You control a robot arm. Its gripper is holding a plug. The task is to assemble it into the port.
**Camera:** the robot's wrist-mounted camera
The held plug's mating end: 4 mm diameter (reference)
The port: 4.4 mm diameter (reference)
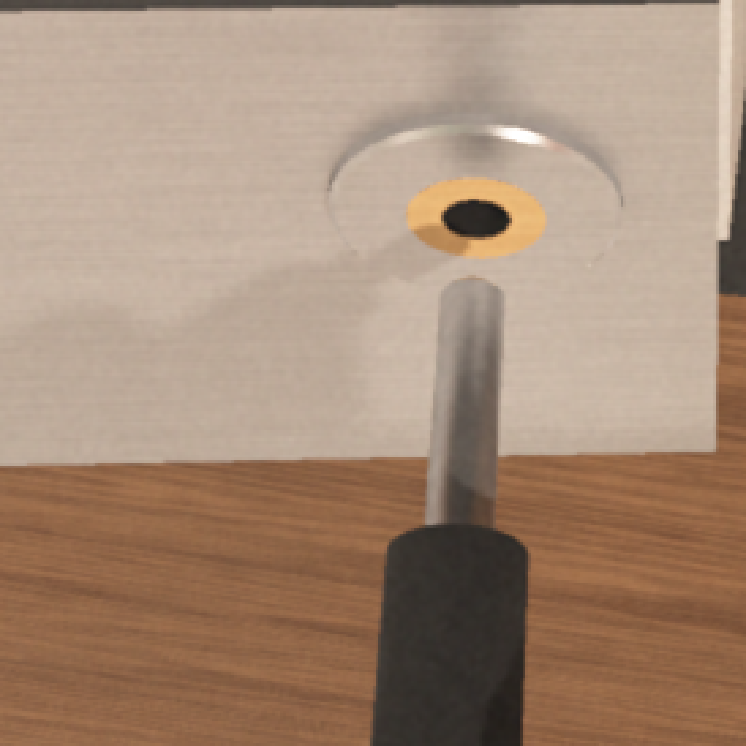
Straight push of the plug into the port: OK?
Yes. It's lined up and straight, so push it straight in.
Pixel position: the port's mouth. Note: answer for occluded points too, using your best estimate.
x=476, y=218
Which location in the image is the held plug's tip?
x=473, y=289
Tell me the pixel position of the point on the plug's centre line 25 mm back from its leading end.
x=451, y=671
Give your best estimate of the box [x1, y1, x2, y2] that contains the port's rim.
[441, 198, 511, 238]
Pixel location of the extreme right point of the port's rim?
x=511, y=220
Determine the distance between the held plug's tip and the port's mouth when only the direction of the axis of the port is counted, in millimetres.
5.3 mm
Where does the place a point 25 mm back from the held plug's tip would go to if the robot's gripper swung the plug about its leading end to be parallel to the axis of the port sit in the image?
x=454, y=672
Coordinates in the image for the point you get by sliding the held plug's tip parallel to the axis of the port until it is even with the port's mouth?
x=477, y=219
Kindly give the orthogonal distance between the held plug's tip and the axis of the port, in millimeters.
0.1 mm
